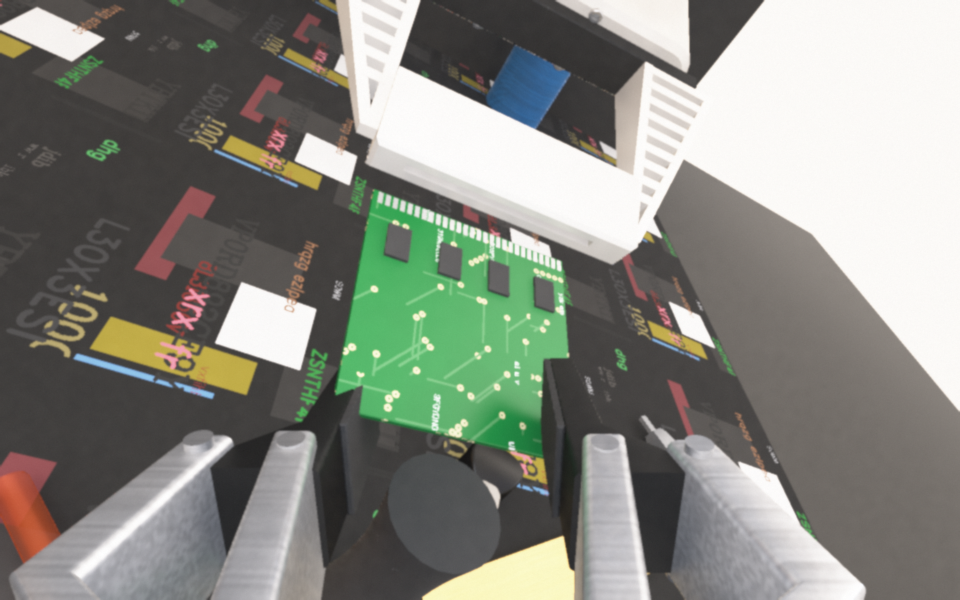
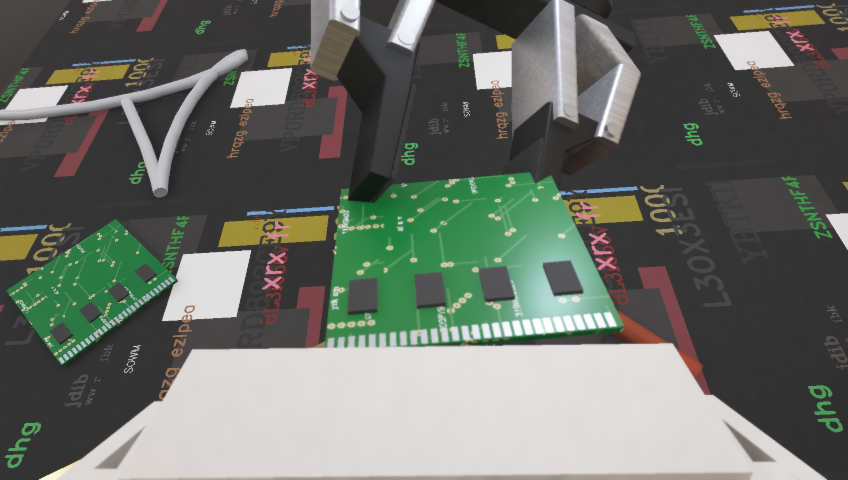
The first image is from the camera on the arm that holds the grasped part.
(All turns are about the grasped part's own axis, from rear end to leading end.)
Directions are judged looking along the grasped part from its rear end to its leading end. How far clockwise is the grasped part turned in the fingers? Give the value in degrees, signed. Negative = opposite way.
28.7
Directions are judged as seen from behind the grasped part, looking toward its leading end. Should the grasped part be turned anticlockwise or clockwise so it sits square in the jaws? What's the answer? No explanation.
Anticlockwise
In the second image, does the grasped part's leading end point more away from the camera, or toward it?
Toward
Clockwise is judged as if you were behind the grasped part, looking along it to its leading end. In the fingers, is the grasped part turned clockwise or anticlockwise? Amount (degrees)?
Clockwise, 28.7°
